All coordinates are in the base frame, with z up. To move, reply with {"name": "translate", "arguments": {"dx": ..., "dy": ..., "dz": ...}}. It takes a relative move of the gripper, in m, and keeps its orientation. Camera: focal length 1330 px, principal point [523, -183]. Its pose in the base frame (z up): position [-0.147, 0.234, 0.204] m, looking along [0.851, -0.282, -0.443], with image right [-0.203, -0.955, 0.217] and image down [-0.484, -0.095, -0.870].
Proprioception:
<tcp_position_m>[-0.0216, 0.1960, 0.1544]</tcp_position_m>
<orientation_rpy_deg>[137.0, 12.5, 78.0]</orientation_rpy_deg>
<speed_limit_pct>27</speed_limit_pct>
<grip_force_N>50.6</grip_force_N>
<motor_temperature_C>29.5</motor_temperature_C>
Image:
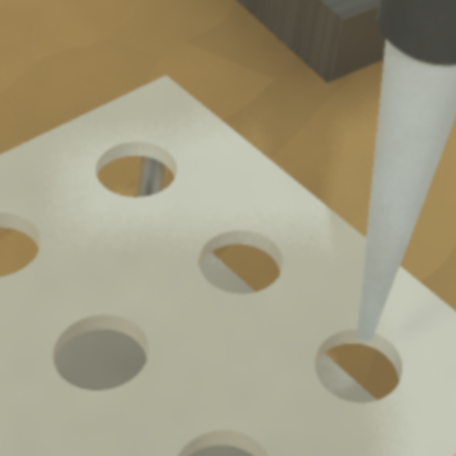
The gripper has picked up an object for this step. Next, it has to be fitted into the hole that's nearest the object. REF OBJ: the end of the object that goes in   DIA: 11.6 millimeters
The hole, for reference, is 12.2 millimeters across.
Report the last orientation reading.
[137.0, 12.5, 78.0]

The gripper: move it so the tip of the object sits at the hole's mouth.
{"name": "translate", "arguments": {"dx": -0.0003, "dy": 0.0000, "dz": -0.0058}}
